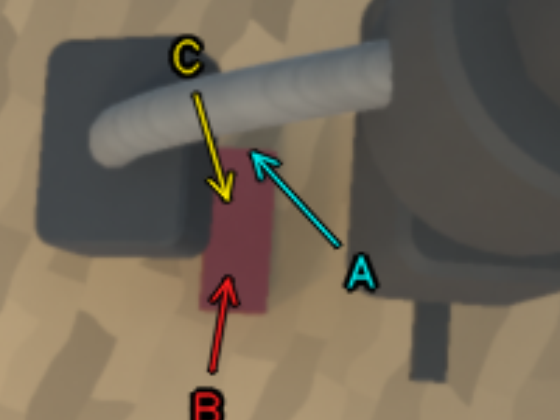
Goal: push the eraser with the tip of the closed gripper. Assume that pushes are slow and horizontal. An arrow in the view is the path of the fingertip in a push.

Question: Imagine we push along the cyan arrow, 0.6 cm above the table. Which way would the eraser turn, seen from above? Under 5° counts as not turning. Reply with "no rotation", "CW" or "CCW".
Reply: CCW
